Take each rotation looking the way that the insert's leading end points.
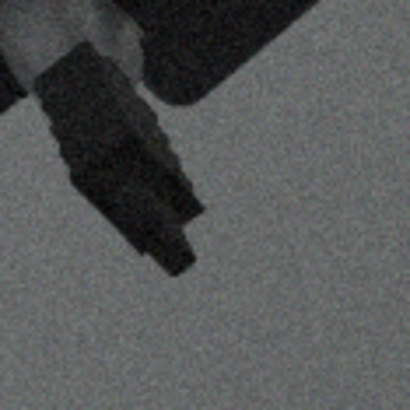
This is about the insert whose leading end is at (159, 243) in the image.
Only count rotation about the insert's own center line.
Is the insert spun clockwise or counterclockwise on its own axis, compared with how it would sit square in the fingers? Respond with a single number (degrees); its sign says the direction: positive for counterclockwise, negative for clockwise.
+5.0
